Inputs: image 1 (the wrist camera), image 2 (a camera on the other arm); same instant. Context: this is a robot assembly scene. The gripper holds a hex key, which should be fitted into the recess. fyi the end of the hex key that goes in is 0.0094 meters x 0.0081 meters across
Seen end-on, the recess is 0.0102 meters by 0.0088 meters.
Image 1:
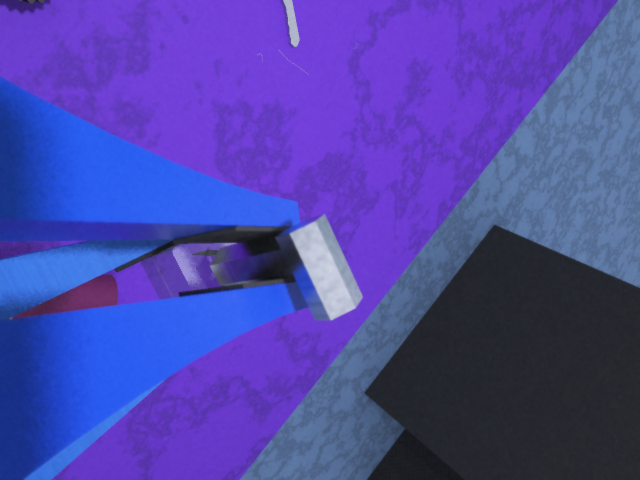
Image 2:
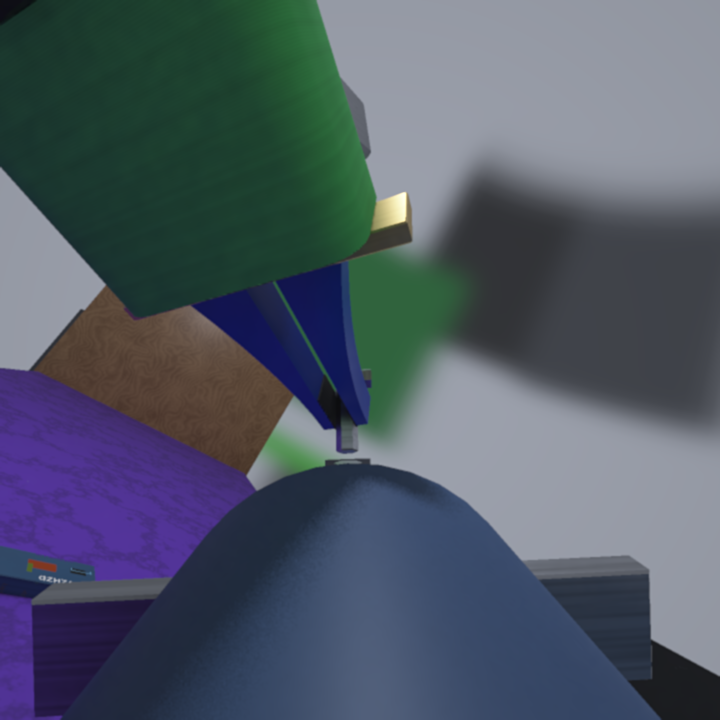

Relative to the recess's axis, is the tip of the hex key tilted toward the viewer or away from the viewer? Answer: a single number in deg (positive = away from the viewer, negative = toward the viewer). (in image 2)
0
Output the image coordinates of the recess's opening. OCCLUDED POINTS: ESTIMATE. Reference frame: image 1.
(219, 269)
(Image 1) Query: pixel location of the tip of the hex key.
(228, 267)
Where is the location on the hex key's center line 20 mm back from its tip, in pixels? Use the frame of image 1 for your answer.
(273, 257)
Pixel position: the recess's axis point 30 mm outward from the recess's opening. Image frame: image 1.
(288, 254)
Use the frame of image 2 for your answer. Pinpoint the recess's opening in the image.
(347, 462)
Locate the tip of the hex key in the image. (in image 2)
(347, 452)
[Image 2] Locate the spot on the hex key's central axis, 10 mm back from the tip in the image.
(346, 428)
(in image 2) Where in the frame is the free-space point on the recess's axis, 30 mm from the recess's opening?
(346, 394)
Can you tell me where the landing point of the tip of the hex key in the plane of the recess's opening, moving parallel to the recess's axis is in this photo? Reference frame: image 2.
(347, 462)
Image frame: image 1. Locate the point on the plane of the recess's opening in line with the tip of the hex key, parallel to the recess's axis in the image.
(220, 268)
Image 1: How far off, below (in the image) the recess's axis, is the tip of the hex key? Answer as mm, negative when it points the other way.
-0.1
